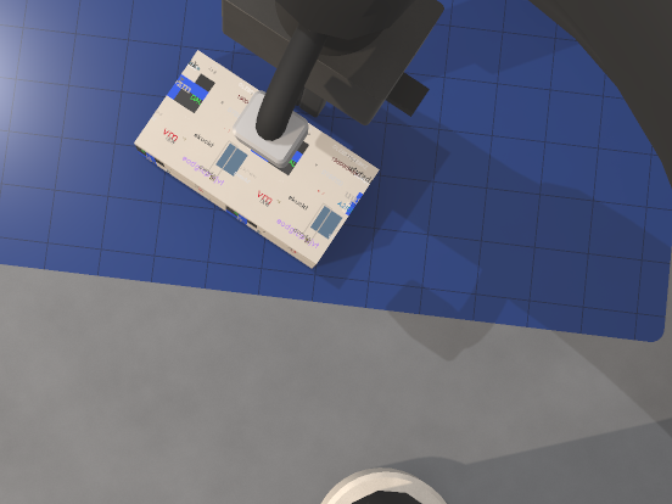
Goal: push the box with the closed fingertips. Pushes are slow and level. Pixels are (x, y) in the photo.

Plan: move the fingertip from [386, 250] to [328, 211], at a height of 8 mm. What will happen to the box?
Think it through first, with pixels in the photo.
In the photo, it goes mostly left.
The center of mass is at [255, 161].
The push's line passes through the center of mass.
Pushing left, through the center of mass, slides it with almost no turn.
Answer: It slides along with almost no turn.
